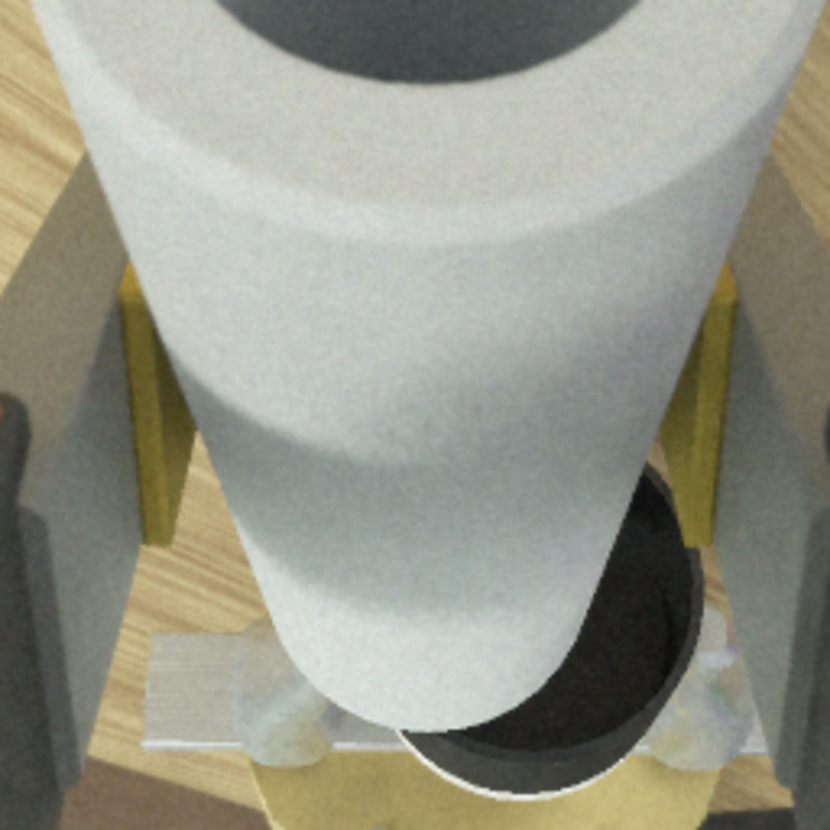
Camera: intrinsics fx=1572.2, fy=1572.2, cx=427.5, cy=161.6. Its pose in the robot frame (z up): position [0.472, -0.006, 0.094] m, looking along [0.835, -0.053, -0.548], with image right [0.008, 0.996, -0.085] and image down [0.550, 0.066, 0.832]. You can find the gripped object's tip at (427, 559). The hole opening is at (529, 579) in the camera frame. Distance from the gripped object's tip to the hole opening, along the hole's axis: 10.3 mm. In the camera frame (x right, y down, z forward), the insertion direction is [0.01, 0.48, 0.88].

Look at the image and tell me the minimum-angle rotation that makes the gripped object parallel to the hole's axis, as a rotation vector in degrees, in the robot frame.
[0, 0, 1]

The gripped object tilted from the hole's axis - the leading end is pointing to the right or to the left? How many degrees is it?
Left, 1°

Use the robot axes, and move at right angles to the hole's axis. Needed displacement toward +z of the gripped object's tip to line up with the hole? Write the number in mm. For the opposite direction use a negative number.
-1.3

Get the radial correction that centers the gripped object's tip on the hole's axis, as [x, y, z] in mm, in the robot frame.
[-0.1, 11.6, -1.3]

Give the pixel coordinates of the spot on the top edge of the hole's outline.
(524, 423)

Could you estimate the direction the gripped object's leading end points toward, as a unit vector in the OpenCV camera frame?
[0.00, 0.48, 0.88]

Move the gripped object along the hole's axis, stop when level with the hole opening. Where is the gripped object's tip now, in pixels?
(429, 582)

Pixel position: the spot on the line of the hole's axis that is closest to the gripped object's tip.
(533, 556)
